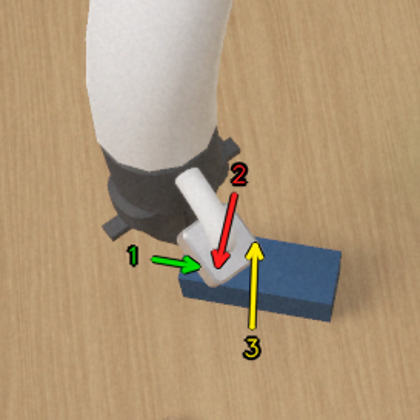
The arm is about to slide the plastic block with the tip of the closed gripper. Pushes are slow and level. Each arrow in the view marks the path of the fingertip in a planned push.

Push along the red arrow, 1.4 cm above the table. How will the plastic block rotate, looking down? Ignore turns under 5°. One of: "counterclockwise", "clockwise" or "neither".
counterclockwise
